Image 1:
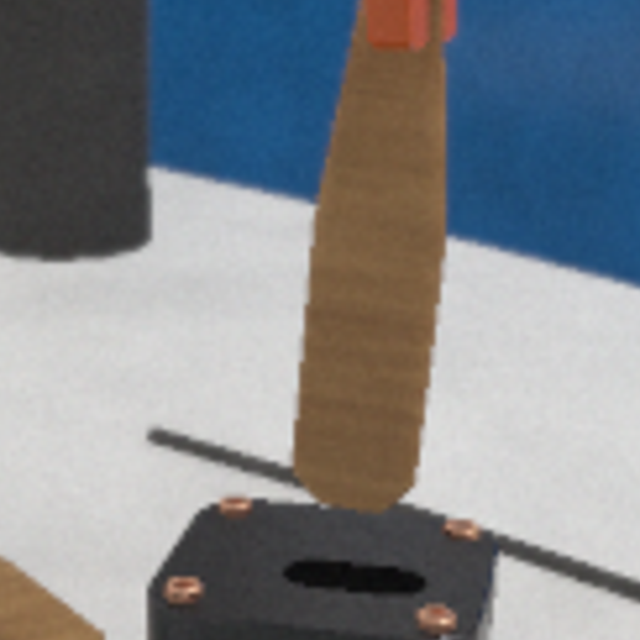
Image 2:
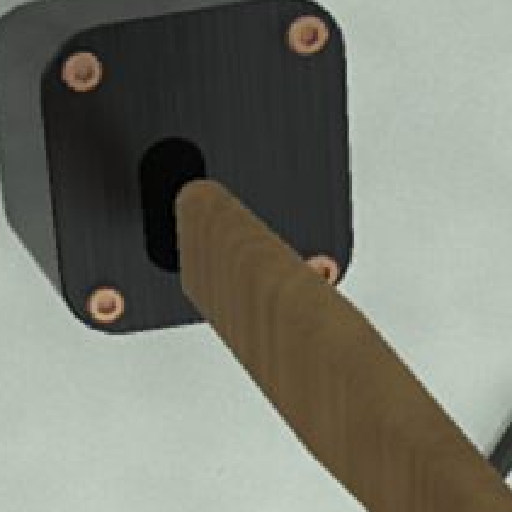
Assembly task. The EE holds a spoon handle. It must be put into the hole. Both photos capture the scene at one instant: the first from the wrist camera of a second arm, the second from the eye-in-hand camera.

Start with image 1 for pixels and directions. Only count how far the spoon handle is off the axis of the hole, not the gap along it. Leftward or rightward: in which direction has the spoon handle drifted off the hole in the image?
Leftward
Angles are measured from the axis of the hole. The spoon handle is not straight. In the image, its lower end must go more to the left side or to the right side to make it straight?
right
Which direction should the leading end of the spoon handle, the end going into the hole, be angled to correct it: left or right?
right
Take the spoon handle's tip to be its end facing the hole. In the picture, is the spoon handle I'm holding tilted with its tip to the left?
Yes
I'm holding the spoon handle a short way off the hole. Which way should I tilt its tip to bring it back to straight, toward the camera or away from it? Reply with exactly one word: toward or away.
toward
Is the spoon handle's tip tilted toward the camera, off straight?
No.
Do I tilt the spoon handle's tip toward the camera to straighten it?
Yes.
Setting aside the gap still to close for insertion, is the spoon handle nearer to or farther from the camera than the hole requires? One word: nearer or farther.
nearer
